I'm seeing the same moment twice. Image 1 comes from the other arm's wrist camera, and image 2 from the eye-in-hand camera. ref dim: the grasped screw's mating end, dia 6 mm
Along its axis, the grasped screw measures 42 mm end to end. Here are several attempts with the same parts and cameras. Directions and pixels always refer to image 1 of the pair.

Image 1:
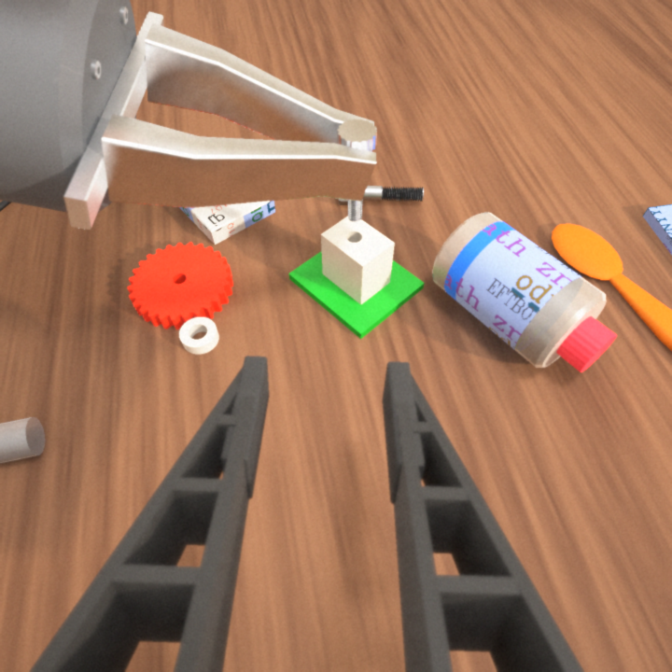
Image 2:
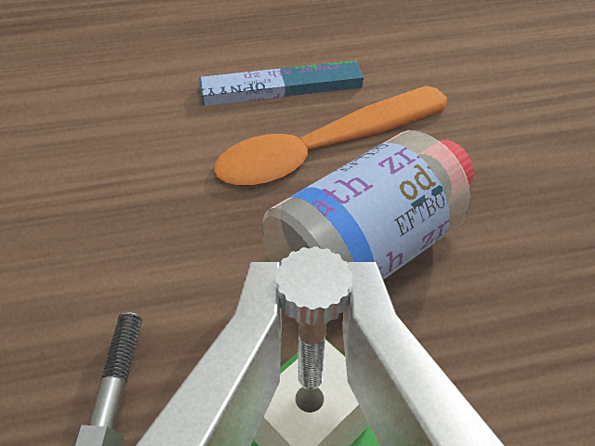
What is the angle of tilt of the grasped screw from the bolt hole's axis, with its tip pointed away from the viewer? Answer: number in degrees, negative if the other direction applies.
0
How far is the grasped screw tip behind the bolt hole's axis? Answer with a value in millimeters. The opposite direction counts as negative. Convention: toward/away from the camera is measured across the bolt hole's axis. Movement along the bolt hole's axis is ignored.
0.0
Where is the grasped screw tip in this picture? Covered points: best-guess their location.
[354, 217]
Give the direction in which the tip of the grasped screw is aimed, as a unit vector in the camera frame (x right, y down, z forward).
[0.01, 0.56, 0.83]

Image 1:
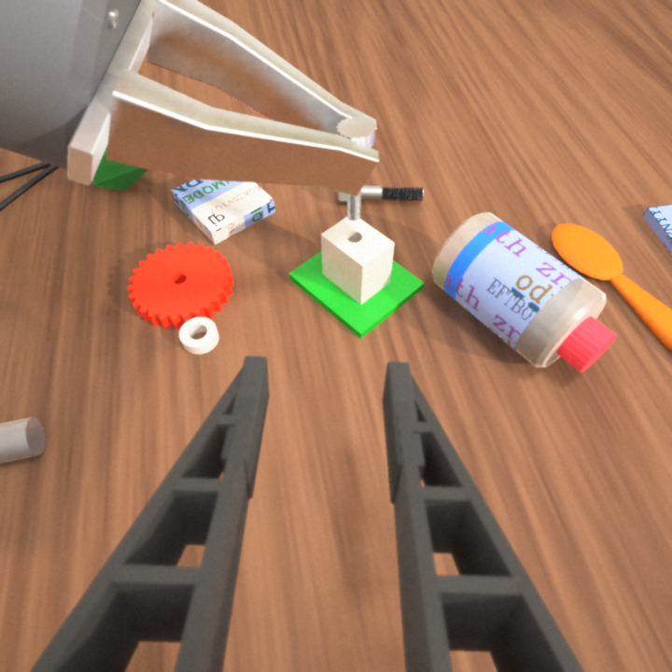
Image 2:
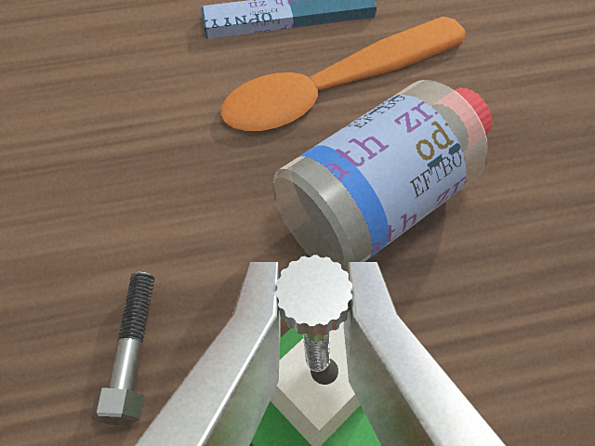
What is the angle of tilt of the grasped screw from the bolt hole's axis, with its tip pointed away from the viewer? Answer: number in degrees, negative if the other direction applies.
-3
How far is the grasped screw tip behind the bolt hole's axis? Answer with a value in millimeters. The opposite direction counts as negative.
2.1
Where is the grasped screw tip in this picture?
[353, 217]
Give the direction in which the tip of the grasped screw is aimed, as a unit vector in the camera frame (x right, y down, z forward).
[0.01, 0.60, 0.80]

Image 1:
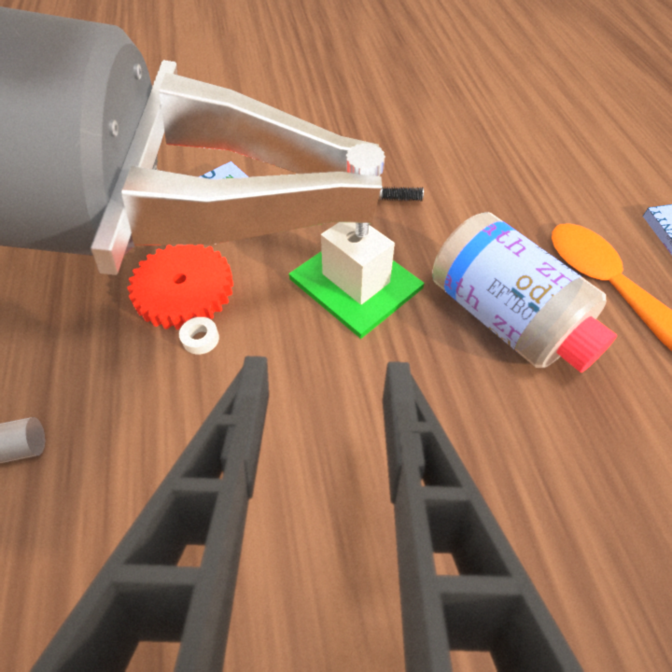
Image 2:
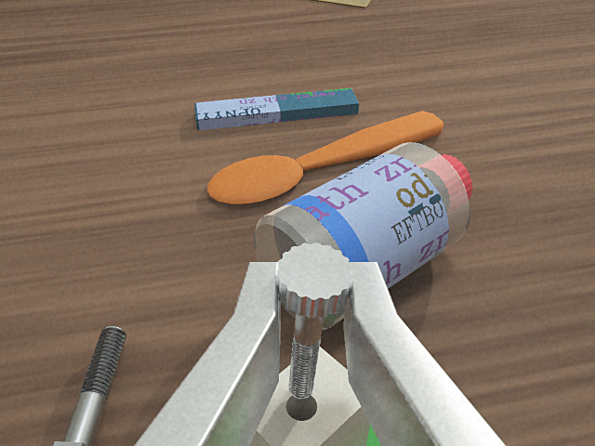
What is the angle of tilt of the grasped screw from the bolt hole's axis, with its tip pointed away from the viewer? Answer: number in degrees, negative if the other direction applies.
3
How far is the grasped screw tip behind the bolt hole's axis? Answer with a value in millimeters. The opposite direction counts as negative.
0.3
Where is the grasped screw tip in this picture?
[361, 232]
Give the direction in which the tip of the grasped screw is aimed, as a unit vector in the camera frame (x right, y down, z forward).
[0.01, 0.51, 0.86]

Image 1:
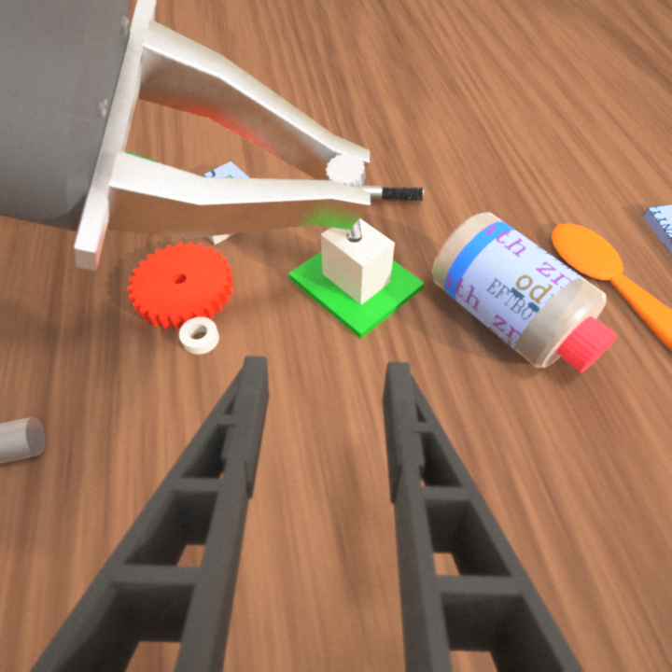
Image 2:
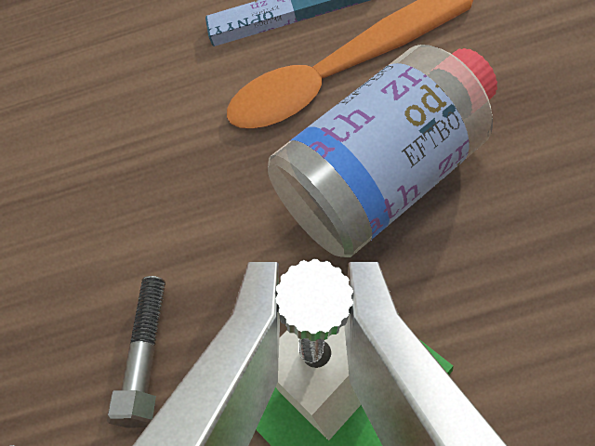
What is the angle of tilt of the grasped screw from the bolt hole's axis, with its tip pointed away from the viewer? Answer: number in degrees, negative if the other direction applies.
11
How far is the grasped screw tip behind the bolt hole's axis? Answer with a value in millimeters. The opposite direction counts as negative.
1.3
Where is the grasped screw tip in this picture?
[355, 233]
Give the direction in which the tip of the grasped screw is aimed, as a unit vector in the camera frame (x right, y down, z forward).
[0.12, 0.40, 0.91]

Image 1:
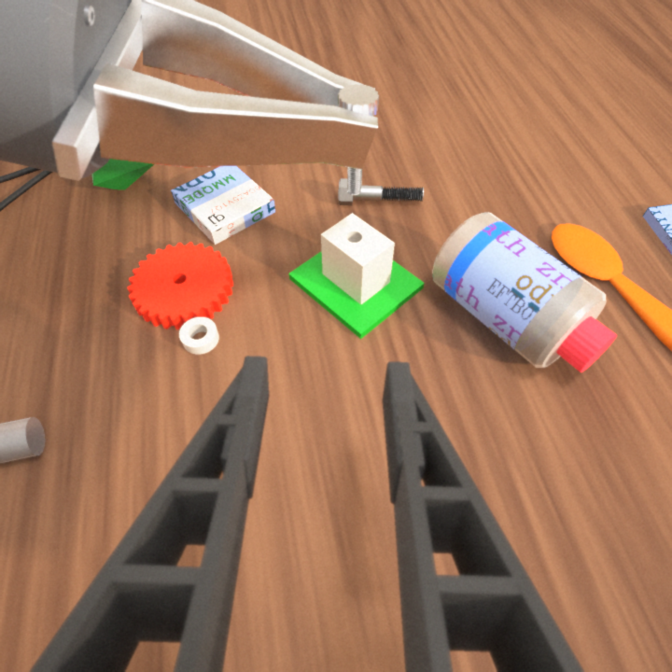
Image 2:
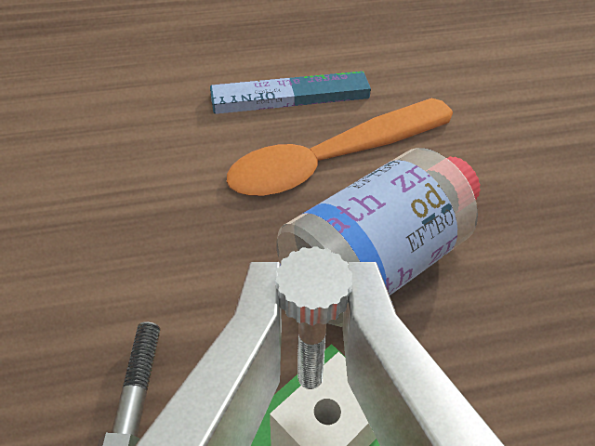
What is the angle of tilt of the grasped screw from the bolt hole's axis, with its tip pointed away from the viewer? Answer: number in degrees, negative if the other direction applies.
-1
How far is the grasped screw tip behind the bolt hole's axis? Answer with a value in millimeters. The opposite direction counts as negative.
5.4
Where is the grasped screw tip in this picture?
[354, 191]
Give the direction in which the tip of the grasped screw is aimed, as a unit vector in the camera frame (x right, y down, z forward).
[-0.01, 0.58, 0.81]

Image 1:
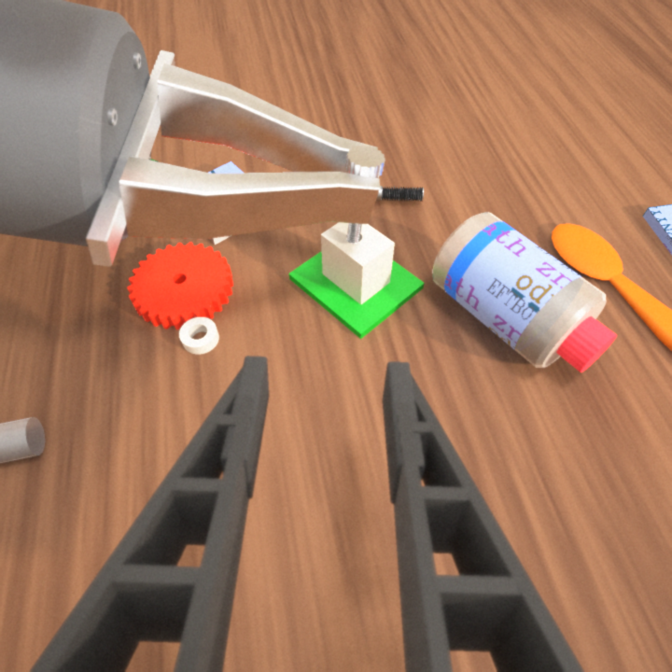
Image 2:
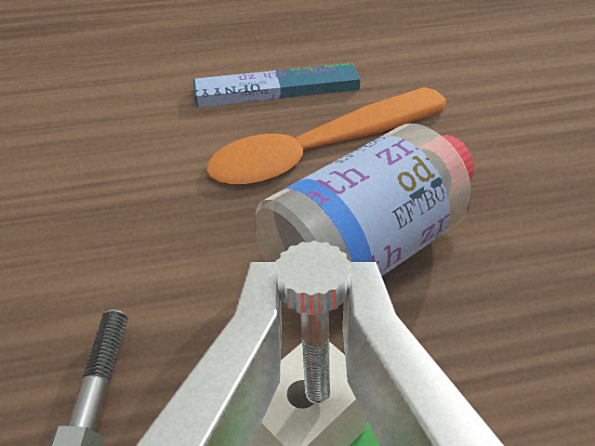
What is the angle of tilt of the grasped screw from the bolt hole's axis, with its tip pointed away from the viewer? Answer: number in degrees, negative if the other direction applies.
-3
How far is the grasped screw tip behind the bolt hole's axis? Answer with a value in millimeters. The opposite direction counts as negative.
-3.7
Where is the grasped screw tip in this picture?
[352, 239]
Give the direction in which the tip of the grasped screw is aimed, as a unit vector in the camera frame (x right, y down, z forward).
[-0.10, 0.60, 0.80]
